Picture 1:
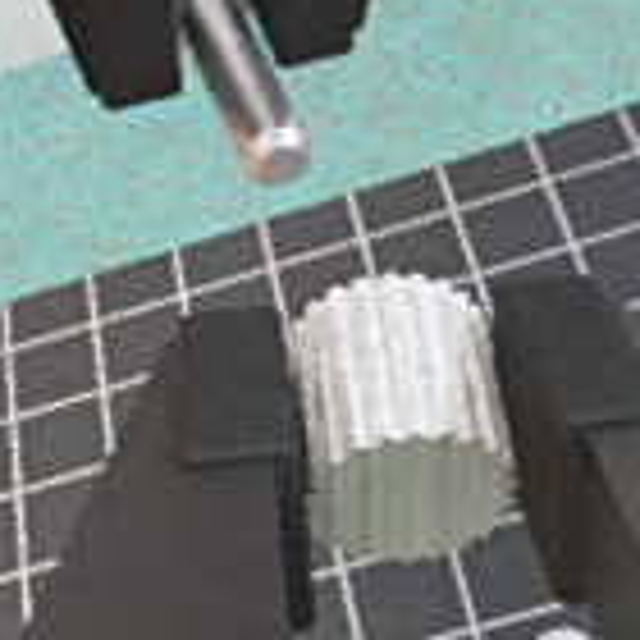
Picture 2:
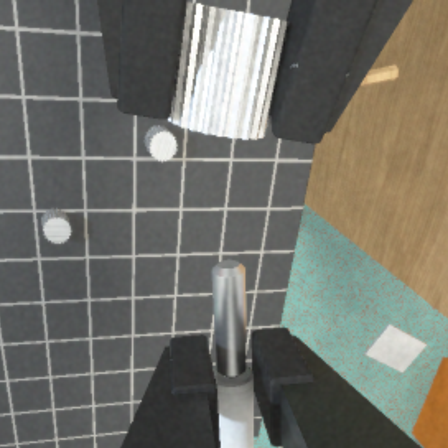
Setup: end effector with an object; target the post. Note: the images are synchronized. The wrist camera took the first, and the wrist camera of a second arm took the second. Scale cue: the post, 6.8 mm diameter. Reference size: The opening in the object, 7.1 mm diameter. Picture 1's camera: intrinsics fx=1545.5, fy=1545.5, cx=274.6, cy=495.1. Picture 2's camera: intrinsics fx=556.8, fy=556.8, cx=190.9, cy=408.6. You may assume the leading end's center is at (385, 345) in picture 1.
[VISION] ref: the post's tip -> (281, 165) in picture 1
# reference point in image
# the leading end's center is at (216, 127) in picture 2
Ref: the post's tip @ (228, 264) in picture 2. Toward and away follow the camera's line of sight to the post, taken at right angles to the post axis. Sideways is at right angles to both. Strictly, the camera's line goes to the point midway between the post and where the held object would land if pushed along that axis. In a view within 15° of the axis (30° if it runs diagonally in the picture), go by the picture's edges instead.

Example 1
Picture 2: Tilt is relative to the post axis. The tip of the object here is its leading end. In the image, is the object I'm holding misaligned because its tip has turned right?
No

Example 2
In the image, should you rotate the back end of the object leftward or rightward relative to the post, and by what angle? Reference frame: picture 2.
Leftward, 13°

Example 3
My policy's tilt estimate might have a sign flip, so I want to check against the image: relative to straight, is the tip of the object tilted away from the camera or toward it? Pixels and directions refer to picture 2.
The tip is tilted toward the camera.

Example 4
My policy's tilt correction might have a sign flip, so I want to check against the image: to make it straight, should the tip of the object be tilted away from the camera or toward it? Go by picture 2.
The tip should be tilted away from the camera.
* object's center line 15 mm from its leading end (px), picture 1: (409, 488)
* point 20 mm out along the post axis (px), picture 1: (351, 310)
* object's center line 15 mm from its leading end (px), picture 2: (233, 21)
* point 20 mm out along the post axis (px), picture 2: (225, 156)
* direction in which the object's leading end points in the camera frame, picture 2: [-0.15, 0.80, 0.58]
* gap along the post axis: 24.7 mm
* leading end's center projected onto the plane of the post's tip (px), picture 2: (221, 264)
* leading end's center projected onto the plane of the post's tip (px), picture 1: (295, 163)
